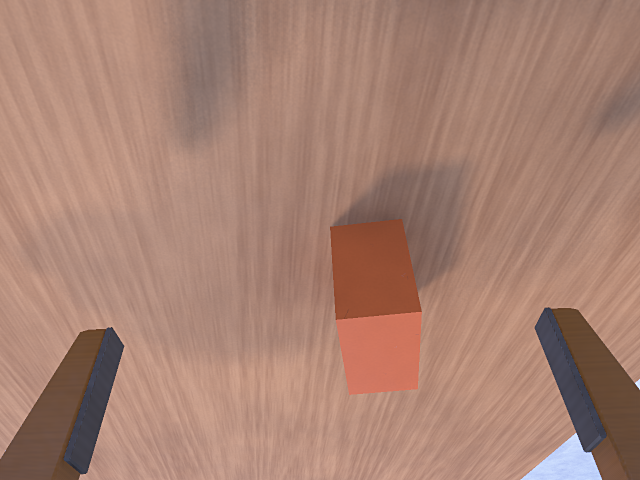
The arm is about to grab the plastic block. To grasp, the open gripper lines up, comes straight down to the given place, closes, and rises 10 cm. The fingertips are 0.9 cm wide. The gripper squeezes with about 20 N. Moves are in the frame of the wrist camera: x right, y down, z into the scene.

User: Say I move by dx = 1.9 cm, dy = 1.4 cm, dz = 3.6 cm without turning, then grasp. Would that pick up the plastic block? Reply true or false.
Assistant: true

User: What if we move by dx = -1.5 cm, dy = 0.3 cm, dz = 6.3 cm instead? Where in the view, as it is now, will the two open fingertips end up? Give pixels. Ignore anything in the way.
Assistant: (148, 311) and (424, 298)

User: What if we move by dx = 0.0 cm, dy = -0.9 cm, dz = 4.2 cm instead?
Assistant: (170, 285) and (482, 271)

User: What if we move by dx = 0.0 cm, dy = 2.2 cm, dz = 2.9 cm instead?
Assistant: (157, 385) and (496, 370)

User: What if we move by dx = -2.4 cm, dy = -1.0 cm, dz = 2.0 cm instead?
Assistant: (68, 289) and (428, 272)

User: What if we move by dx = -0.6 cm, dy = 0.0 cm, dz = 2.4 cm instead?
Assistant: (131, 320) and (482, 304)
